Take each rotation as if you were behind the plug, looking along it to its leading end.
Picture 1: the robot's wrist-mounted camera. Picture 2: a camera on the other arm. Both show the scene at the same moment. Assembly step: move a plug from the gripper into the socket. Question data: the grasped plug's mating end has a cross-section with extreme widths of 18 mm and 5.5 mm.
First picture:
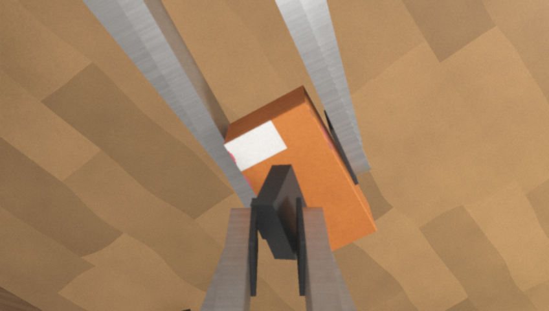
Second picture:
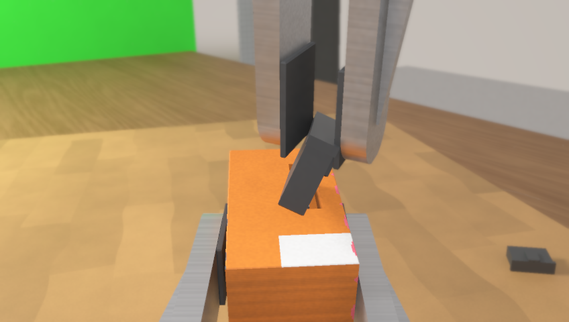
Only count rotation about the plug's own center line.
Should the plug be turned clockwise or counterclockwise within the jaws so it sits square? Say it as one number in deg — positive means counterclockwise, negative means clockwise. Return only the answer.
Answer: -18

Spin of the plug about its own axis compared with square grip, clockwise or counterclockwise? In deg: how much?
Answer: counterclockwise, 18°
